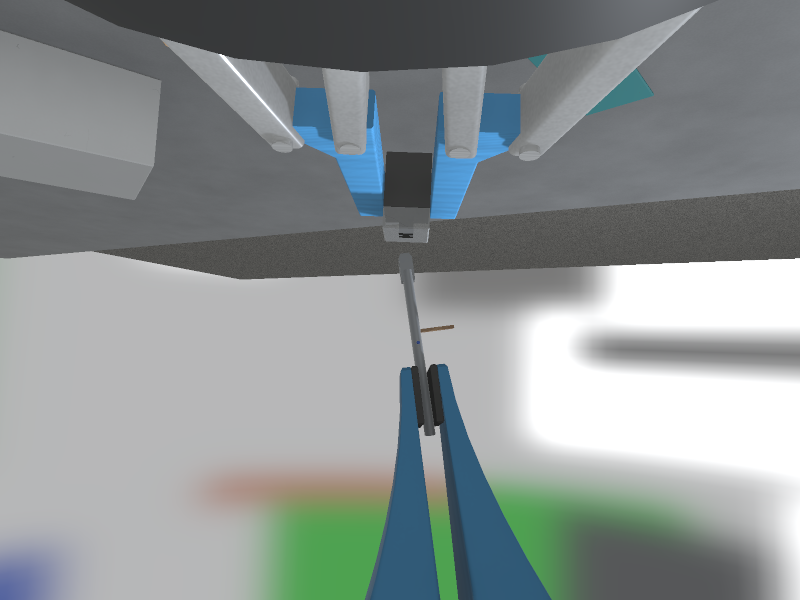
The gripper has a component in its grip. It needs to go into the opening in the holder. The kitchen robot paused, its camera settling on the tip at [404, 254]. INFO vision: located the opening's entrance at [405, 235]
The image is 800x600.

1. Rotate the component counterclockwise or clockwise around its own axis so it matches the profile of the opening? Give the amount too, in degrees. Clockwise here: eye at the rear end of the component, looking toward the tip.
Can't tell exactly from this view: probably between 10 degrees clockwise and 26 degrees counterclockwise. I'd look again from closer, or from another side.
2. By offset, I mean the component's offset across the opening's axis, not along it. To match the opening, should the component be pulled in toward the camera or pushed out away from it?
Pushed out
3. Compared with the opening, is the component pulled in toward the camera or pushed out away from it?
Pulled in
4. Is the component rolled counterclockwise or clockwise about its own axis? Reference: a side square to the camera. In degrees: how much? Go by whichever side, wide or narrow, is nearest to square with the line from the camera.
Unclear from this view: probably between 11 degrees clockwise and 25 degrees counterclockwise. I'd look again from closer, or from another side.
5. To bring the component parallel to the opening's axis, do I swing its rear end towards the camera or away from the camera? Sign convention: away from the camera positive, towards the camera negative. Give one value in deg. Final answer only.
1
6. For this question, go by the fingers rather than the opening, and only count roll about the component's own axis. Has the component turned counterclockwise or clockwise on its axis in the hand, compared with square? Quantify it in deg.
Hard to tell from this view: probably between 19 degrees clockwise and 18 degrees counterclockwise. A closer look or another angle would help.
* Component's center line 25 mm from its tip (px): [416, 338]
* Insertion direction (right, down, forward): [0.05, -0.98, 0.18]
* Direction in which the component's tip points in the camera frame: [-0.13, -0.97, 0.19]
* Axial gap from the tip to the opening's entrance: 7.1 mm
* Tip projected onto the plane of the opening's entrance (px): [405, 231]
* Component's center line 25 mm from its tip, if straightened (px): [400, 339]
